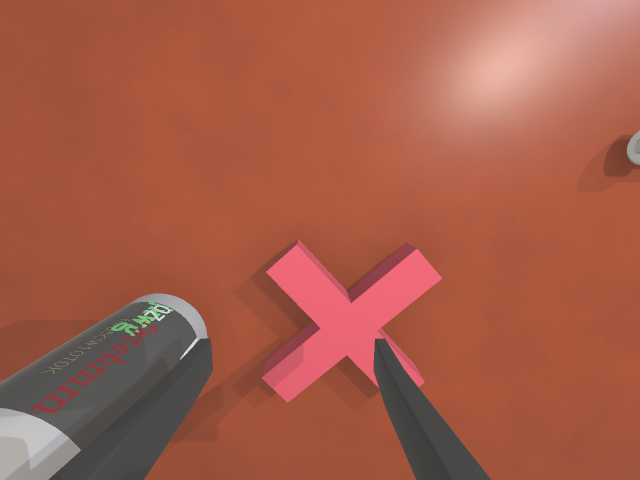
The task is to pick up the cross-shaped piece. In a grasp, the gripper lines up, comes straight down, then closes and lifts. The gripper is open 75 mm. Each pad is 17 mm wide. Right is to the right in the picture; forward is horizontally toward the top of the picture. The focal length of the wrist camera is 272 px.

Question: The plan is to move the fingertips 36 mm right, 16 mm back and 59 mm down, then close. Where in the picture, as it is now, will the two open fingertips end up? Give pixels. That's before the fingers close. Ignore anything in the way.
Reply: [298, 323] and [406, 323]

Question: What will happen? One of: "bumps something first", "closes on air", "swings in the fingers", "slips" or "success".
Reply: success

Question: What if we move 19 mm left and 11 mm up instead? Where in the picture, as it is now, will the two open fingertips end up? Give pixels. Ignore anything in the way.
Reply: [156, 371] and [334, 371]

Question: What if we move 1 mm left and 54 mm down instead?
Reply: [242, 305] and [356, 306]
